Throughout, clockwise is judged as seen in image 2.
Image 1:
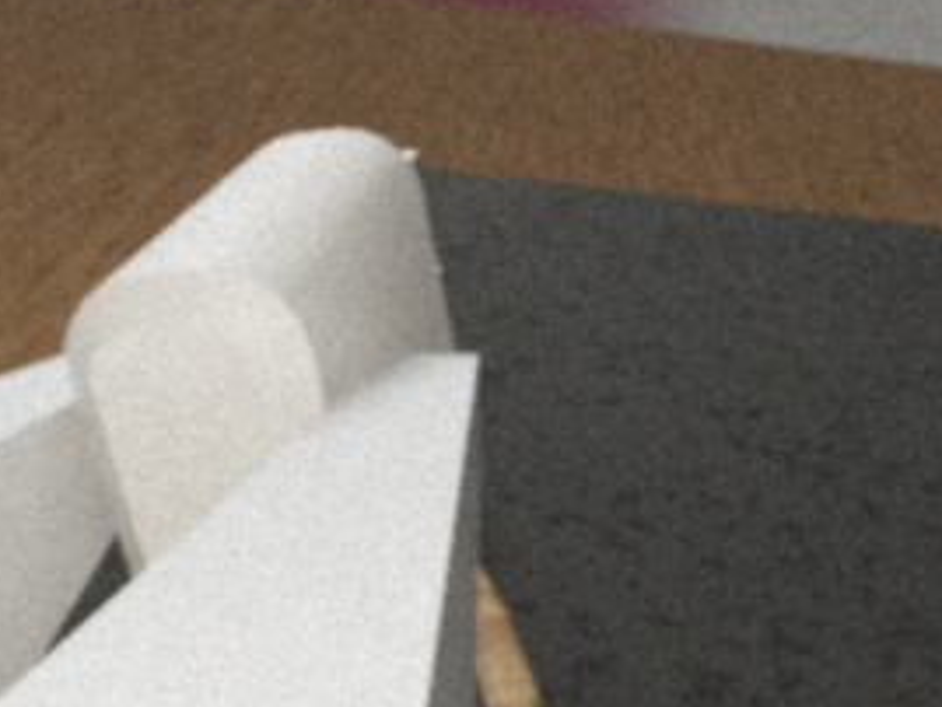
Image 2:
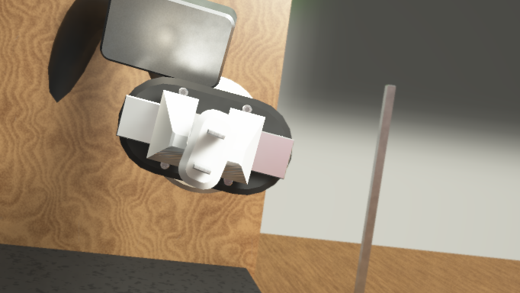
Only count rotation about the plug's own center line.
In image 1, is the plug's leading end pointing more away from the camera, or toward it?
Away

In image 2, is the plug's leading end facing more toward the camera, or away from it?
Toward

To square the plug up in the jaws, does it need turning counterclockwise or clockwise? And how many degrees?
Counterclockwise, 7 degrees
